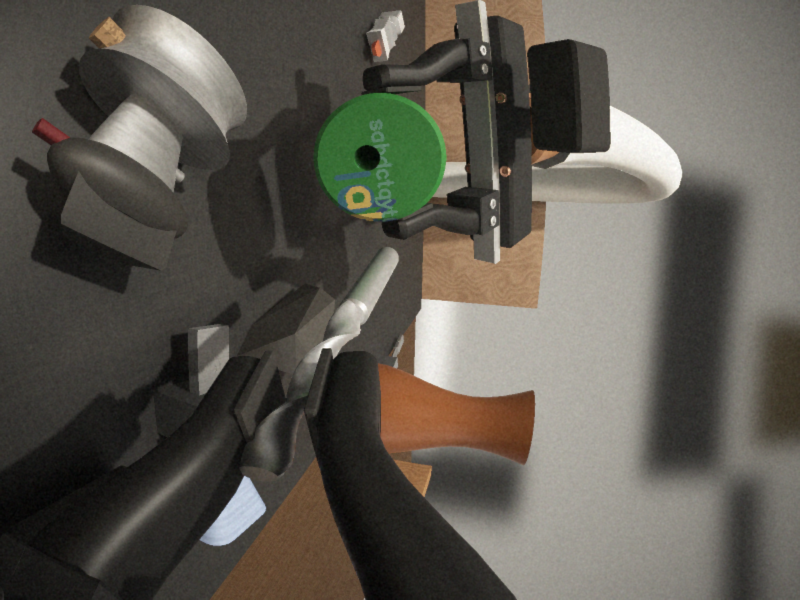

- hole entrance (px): [367, 158]
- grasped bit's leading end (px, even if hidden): [387, 256]
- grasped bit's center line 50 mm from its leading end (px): [334, 343]
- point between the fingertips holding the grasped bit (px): [303, 376]
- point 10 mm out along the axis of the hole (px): [364, 162]
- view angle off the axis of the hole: 8°
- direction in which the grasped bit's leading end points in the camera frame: [0.19, -0.45, 0.87]
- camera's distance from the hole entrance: 11.3 cm

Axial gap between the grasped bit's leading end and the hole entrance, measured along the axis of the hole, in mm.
Hard to tell when looking along the axis: about 0 to 12 mm. A look from the side would settle it.
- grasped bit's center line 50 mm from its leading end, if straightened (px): [383, 352]
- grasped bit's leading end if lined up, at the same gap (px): [366, 158]
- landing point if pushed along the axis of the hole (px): [388, 254]

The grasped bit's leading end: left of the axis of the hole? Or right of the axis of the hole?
right

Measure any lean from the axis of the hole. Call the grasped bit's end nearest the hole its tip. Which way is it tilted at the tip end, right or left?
right

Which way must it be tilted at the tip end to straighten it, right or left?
left

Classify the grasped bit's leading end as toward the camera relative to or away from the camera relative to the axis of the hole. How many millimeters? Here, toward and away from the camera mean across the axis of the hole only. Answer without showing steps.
away, 29.7 mm

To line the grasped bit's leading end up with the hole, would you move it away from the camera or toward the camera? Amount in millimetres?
toward, 29.7 mm
